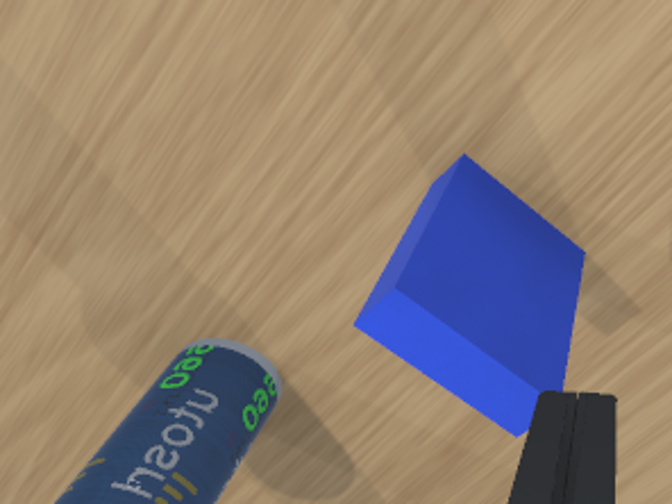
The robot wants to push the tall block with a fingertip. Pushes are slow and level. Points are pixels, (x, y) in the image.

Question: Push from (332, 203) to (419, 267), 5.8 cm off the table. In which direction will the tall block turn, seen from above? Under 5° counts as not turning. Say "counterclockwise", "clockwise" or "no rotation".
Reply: no rotation
